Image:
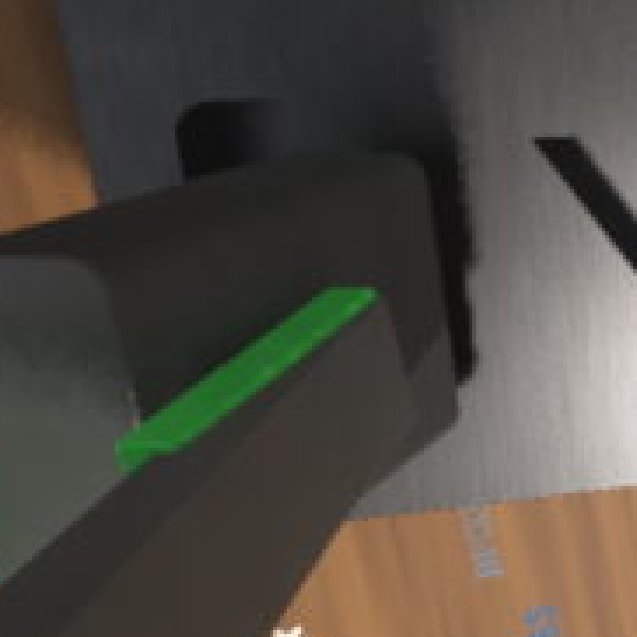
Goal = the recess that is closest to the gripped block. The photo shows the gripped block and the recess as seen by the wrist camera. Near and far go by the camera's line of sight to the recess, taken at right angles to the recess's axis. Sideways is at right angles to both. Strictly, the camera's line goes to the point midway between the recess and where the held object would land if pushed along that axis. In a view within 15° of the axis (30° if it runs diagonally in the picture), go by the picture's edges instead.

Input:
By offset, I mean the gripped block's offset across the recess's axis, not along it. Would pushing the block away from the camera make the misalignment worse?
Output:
No
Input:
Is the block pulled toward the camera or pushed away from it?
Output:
pulled
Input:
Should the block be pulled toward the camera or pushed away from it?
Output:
pushed
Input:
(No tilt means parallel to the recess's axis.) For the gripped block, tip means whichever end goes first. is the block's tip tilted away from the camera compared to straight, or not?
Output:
no
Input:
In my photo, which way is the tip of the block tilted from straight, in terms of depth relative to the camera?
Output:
Toward the camera
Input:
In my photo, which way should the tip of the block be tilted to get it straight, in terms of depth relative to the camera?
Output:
Away from the camera
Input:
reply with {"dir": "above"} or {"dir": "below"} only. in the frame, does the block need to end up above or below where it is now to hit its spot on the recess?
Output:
{"dir": "above"}
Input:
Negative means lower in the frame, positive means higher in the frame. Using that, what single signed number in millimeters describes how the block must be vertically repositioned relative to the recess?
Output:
+13 mm
